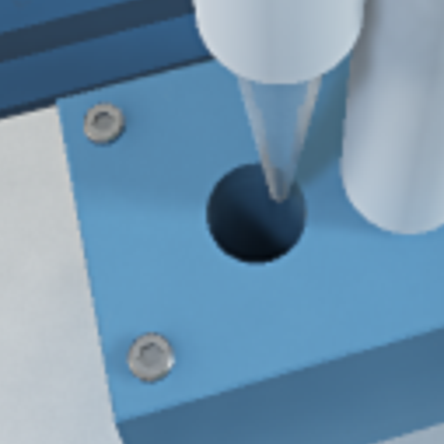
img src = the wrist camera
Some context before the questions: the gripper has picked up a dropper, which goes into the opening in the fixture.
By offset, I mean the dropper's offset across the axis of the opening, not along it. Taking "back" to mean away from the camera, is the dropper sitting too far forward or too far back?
too far back
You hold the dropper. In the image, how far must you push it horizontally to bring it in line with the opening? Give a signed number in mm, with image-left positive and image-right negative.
+3 mm
